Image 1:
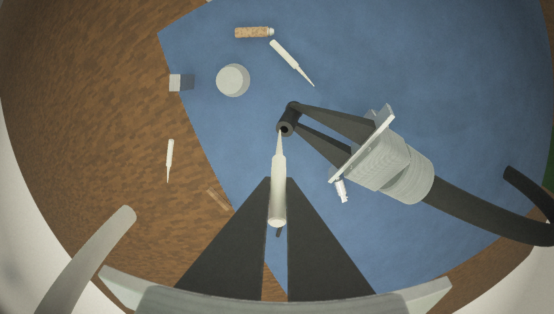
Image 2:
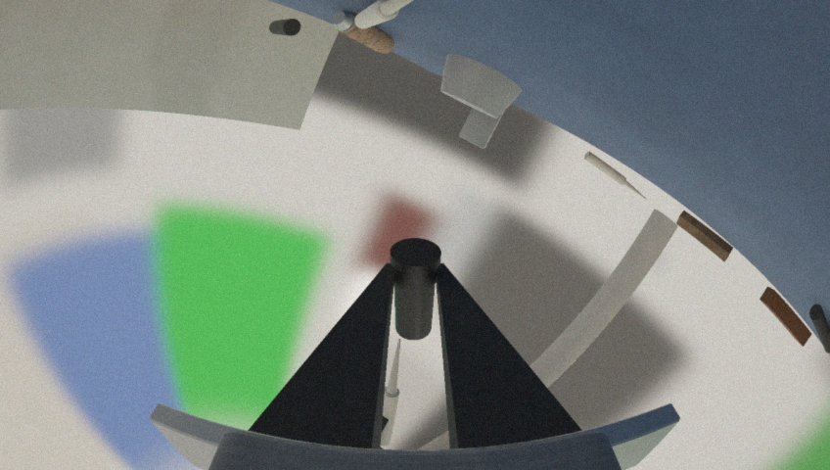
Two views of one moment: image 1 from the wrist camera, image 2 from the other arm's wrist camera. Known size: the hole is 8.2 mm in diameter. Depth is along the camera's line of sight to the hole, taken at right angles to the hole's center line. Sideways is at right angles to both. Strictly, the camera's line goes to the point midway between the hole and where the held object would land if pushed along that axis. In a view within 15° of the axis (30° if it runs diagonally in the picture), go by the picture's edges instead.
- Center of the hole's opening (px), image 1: [284, 129]
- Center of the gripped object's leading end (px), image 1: [279, 130]
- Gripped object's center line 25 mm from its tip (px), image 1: [279, 146]
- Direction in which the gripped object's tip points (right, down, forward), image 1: [0.03, -0.63, 0.77]
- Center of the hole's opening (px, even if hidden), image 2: [413, 326]
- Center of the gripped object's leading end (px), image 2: [399, 339]
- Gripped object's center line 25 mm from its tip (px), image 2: [394, 372]
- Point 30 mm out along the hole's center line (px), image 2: [412, 361]
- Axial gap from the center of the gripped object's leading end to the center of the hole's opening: 14.0 mm
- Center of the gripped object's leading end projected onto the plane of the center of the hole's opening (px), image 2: [399, 321]
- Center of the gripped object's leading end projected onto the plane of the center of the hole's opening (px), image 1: [284, 122]

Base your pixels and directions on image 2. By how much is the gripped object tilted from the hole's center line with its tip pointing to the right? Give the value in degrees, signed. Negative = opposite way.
7

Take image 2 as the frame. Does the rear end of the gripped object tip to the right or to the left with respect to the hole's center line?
Left

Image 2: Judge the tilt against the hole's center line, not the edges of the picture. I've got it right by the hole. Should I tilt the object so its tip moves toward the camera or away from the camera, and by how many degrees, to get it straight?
Tip toward the camera, 14°

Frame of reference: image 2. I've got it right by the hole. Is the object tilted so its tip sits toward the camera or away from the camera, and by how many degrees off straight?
Tip away from the camera, 14°

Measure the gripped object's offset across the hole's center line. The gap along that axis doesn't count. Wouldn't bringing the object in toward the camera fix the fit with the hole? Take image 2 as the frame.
Yes
